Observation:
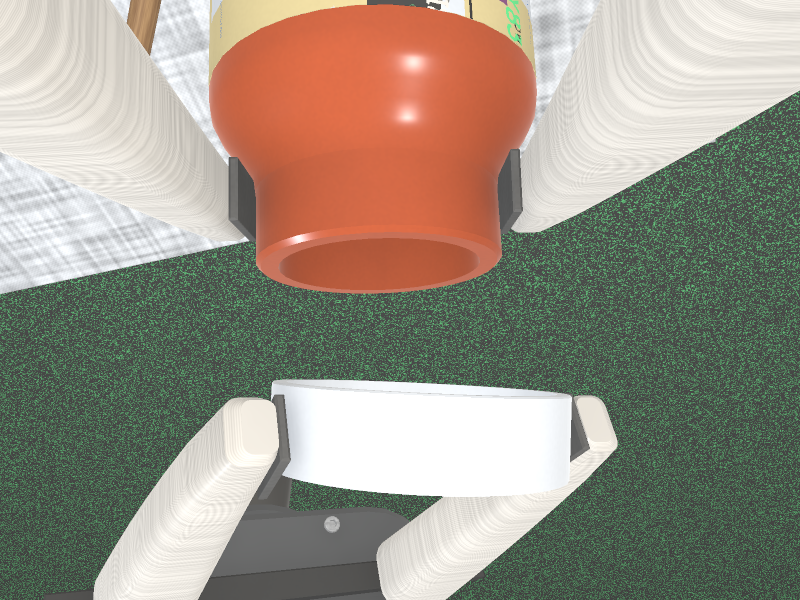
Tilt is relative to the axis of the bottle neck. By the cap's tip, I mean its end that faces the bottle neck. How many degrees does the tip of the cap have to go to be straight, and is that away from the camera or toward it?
7°, away from the camera
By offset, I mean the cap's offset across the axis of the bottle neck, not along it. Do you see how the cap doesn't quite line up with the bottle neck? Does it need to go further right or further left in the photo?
It needs to go further left.
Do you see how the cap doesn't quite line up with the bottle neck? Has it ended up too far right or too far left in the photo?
It's ended up too far right.
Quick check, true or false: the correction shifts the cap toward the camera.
False
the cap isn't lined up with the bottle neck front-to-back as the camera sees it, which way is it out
forward, toward the camera
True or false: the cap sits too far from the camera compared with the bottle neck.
False
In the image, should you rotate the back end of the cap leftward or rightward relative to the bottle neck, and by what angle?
Rightward, 5°
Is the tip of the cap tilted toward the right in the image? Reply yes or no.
yes
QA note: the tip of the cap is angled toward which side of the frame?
Right
